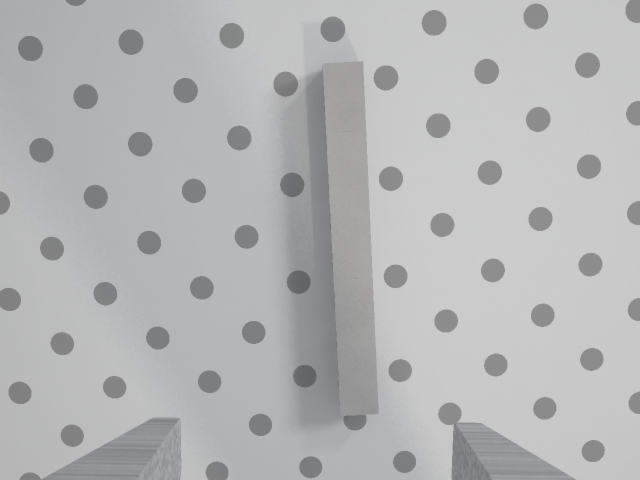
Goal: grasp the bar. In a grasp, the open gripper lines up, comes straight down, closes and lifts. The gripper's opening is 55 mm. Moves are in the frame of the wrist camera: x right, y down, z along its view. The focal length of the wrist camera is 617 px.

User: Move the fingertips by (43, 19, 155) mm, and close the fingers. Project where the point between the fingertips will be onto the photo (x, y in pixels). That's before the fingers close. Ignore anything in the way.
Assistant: (414, 374)

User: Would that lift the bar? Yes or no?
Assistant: No

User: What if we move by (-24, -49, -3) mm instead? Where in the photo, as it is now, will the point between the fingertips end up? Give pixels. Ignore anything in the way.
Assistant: (195, 206)

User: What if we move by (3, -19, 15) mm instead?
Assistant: (329, 341)

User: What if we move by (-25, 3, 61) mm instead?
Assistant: (234, 390)

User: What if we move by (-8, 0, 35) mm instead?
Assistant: (287, 403)

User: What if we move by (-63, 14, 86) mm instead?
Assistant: (132, 405)

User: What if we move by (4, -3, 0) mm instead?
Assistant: (338, 436)
